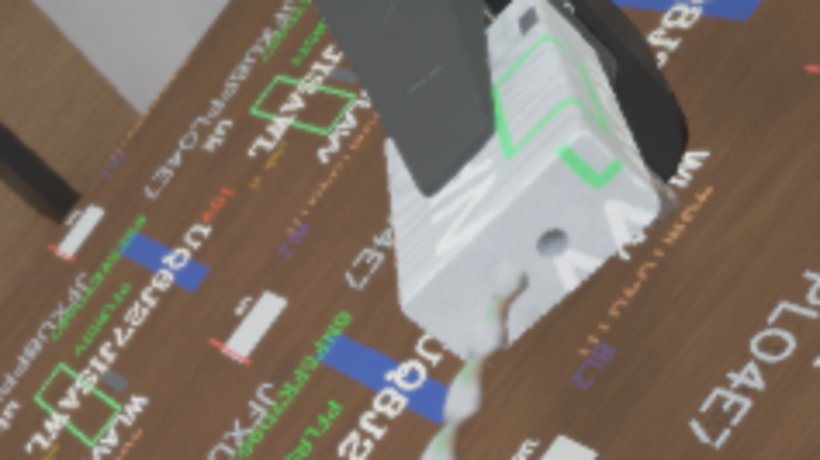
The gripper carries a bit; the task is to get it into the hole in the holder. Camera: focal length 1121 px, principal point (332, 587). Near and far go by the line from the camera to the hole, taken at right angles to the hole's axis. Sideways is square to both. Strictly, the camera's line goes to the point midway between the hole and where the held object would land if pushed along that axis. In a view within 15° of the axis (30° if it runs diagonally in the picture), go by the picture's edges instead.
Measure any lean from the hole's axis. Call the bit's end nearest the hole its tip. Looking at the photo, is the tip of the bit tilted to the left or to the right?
To the right.
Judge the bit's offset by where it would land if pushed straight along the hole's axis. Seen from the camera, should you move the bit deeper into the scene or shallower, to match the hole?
Deeper
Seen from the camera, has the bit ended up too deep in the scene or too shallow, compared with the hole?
Too shallow
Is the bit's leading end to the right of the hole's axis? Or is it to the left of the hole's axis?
left
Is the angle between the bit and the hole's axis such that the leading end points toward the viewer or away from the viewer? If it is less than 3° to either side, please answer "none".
none
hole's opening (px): (553, 244)
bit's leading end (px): (516, 271)
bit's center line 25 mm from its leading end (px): (457, 423)
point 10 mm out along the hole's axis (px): (564, 283)
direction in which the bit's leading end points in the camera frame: [0.32, -0.76, 0.56]
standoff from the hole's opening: 26.9 mm
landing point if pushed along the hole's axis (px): (490, 161)
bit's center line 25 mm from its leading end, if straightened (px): (547, 408)
